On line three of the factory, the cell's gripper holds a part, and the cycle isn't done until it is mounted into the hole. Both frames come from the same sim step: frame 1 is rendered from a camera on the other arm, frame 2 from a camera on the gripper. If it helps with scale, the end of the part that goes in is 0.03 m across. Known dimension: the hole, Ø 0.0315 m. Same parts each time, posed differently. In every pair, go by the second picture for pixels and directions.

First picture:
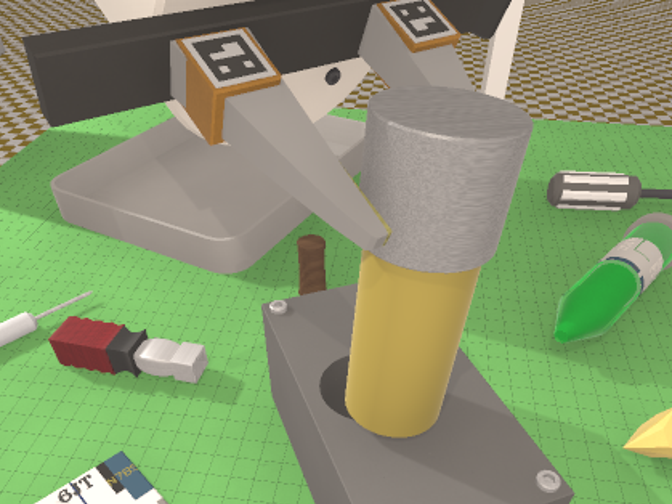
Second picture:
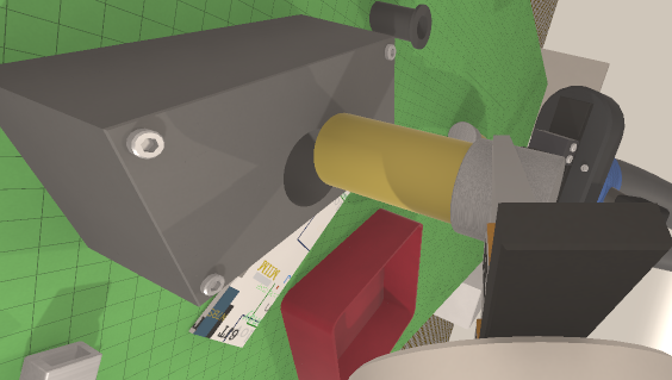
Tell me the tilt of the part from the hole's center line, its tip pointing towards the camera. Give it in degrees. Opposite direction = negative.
-4

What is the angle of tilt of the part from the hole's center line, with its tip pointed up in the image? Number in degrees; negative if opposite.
-3

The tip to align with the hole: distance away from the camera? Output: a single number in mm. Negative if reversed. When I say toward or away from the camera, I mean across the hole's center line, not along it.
-7.2

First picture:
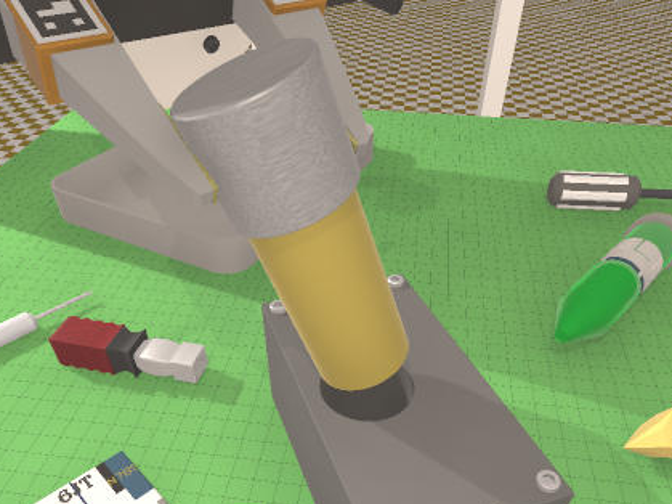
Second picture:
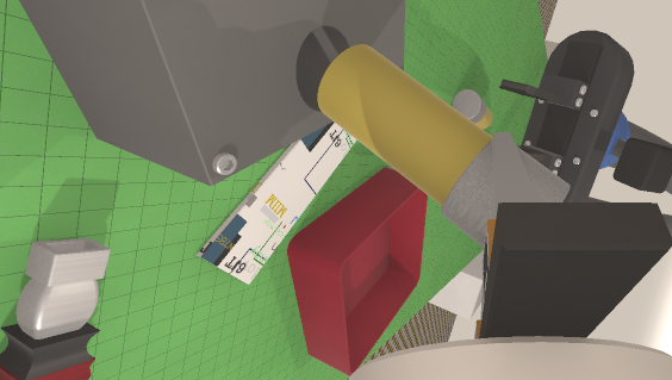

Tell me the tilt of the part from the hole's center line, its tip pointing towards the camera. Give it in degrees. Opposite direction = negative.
2

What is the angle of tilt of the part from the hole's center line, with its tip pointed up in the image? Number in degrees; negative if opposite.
19

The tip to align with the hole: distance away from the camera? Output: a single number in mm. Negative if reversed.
2.0

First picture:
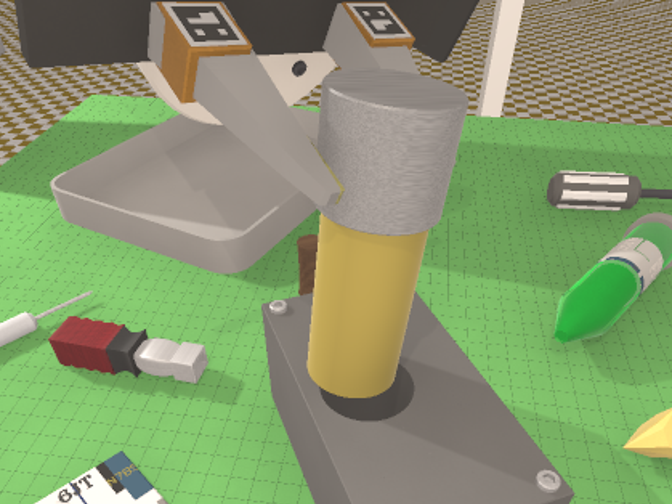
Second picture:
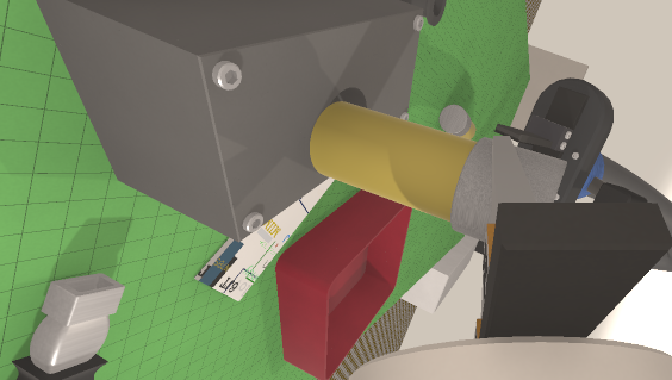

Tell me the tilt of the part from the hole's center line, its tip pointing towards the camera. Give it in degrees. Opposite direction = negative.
-5

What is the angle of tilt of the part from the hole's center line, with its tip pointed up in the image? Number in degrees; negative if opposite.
-4

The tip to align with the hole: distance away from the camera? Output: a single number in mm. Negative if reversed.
4.9

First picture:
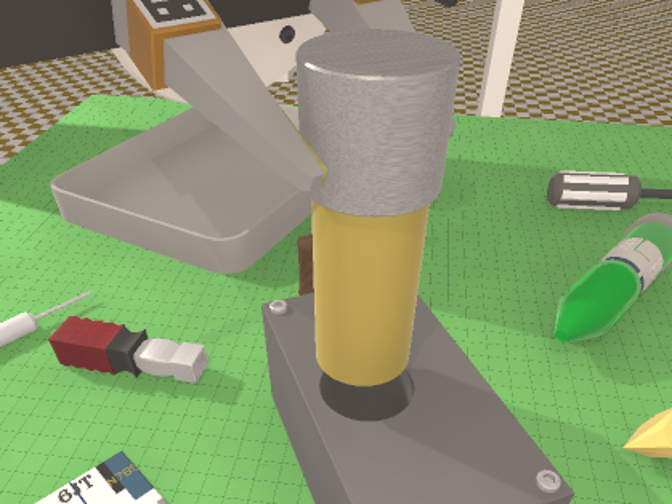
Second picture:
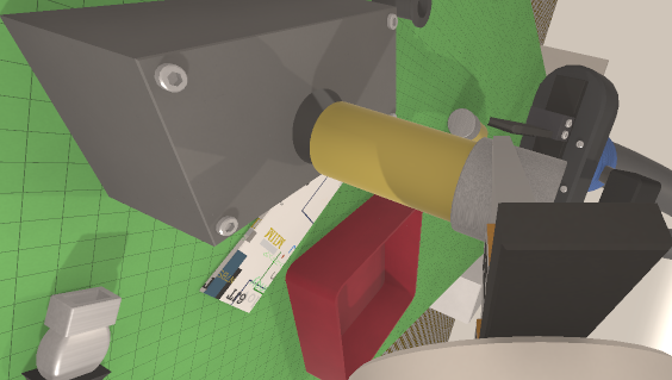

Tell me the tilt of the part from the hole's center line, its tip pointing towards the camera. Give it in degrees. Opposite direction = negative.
0

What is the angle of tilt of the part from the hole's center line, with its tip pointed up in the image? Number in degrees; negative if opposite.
0

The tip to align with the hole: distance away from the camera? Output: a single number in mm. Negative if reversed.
3.4

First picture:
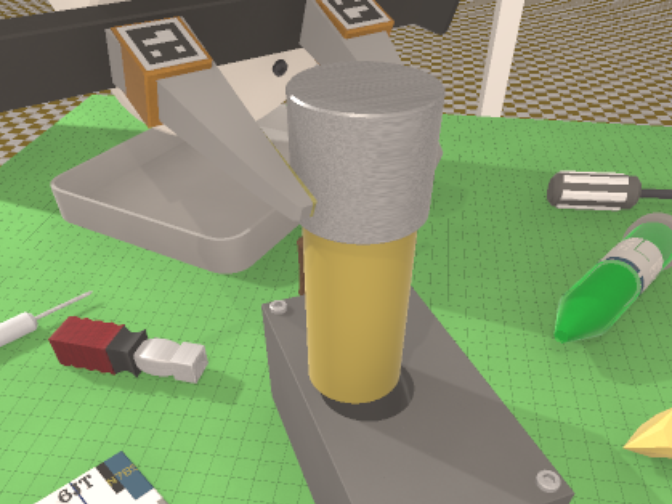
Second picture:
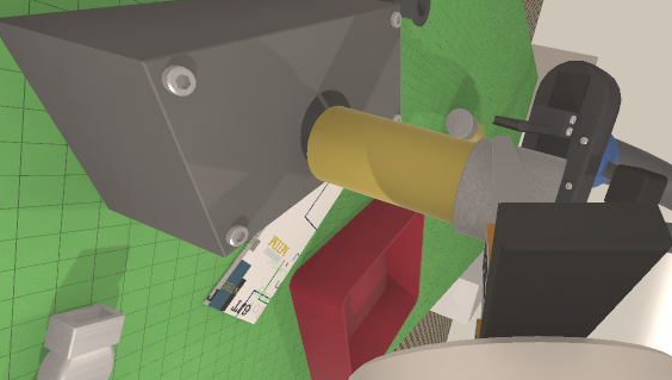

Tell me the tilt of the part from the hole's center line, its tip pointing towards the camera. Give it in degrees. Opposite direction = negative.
0

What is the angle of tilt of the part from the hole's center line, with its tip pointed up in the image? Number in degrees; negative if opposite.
0

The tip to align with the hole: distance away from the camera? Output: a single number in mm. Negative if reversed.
1.5
